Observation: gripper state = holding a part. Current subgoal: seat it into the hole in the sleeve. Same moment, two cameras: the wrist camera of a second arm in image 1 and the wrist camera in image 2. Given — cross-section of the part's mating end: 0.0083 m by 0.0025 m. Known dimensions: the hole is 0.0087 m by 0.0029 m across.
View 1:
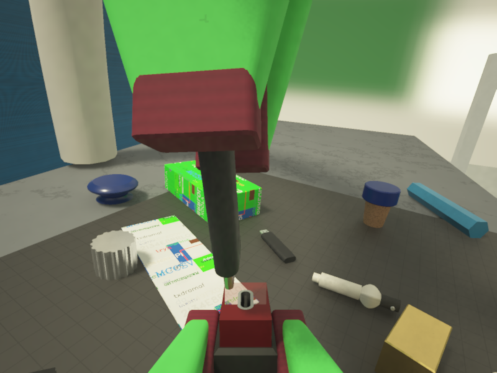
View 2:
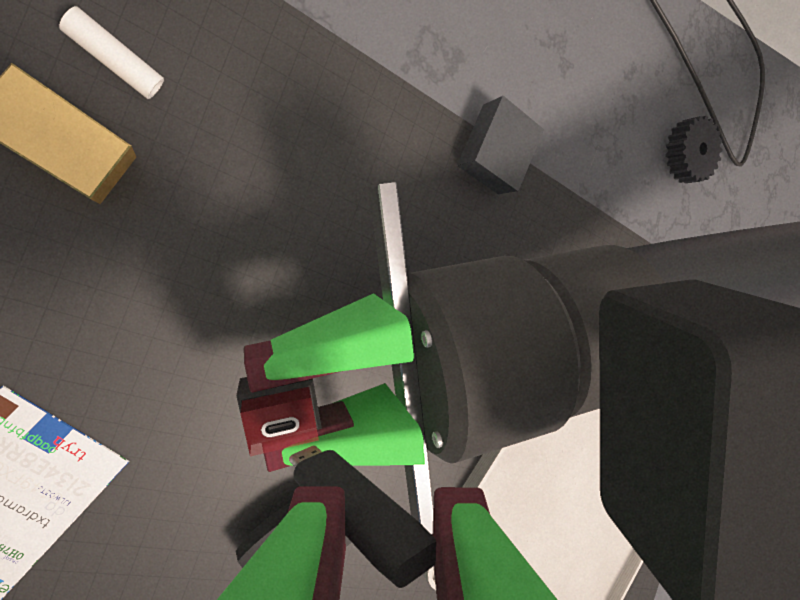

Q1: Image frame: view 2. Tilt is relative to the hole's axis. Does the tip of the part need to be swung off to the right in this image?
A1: Yes.

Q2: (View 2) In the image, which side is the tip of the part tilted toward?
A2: Left
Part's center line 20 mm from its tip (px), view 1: (224, 220)

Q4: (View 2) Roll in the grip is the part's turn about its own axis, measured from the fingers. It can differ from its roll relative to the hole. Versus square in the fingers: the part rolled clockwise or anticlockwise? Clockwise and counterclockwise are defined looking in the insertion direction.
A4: Anticlockwise
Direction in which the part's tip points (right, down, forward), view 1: [0.04, 0.84, 0.54]
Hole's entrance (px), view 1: (245, 299)

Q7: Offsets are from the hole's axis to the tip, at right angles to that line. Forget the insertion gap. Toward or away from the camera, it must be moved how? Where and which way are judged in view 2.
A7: Toward the camera

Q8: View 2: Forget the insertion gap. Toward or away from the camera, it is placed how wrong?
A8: Too far away from the camera
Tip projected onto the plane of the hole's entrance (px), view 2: (301, 435)
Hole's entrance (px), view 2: (280, 427)
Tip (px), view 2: (302, 453)
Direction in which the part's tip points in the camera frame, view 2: [-0.61, -0.17, 0.78]
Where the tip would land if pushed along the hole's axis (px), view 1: (230, 309)
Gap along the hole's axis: 10 mm
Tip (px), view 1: (230, 277)
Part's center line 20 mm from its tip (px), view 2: (340, 489)
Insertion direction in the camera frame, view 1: [0.00, 0.99, 0.17]

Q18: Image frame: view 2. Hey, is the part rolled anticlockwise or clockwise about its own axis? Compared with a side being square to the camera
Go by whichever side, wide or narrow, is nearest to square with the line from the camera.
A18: Clockwise
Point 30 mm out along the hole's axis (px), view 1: (245, 200)
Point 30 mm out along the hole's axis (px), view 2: (281, 491)
